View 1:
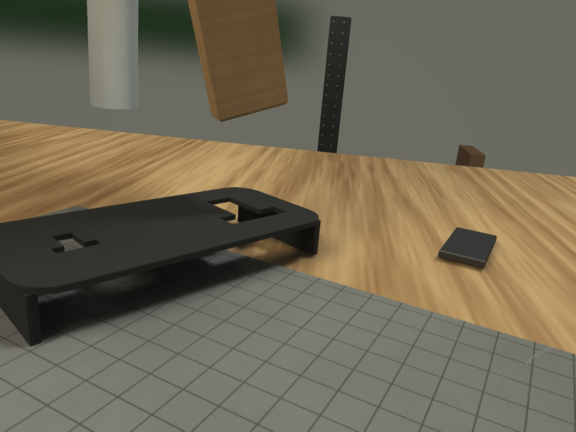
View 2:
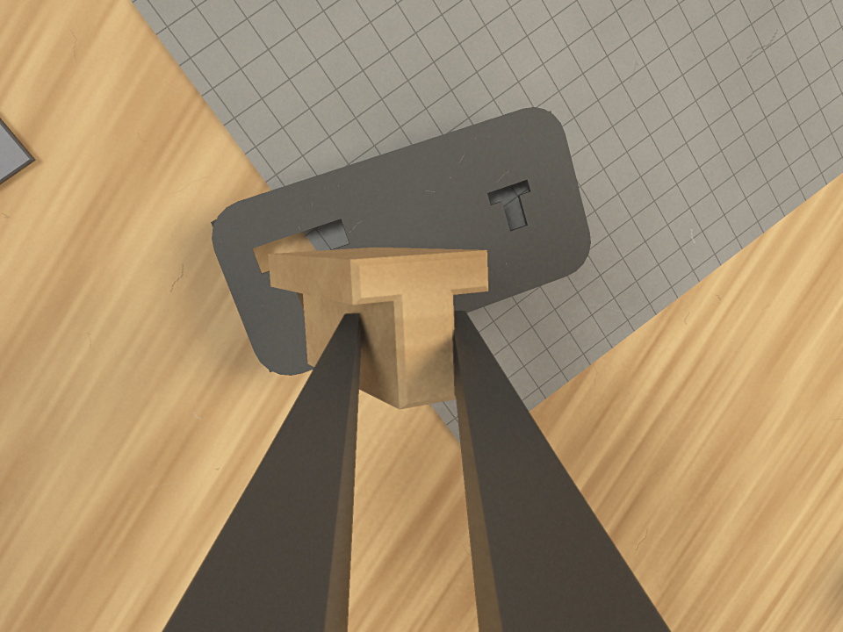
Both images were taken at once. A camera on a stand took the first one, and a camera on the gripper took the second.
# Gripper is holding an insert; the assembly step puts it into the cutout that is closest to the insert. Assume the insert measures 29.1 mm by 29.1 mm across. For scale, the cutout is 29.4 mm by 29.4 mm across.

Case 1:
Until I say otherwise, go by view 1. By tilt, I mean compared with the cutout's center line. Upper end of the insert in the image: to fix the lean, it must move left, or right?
right
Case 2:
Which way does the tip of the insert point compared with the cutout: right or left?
Right
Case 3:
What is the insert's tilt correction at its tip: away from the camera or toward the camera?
The tip needs 9° toward the camera.
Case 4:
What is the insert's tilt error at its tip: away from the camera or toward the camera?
The tip is off by 9° away from the camera.
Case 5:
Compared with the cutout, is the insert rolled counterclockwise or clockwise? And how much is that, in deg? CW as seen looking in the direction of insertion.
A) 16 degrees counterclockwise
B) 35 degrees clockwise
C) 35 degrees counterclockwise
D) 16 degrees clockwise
D
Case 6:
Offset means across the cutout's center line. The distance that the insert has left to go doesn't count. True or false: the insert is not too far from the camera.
False
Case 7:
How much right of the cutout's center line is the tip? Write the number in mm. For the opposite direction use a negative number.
-1.4
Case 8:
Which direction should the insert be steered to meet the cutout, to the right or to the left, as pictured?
It should be steered to the right.
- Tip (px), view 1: (240, 106)
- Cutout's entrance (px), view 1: (238, 208)
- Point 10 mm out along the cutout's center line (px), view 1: (239, 185)
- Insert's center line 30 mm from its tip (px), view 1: (226, 28)
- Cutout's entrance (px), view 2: (312, 277)
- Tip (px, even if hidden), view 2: (325, 305)
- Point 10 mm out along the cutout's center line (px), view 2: (314, 281)
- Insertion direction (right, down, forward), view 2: [-0.22, -0.19, 0.96]
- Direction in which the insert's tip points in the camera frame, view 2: [-0.46, -0.11, 0.88]
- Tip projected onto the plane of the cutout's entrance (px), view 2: (314, 283)
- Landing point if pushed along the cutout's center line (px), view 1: (235, 206)
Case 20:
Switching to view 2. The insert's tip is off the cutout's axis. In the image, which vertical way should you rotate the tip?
Up
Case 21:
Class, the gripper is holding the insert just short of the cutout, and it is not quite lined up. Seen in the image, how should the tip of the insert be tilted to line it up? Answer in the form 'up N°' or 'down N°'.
up 4°
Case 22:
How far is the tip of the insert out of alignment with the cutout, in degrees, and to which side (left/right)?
15 degrees, left
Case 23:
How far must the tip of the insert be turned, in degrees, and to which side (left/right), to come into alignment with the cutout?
15 degrees, right
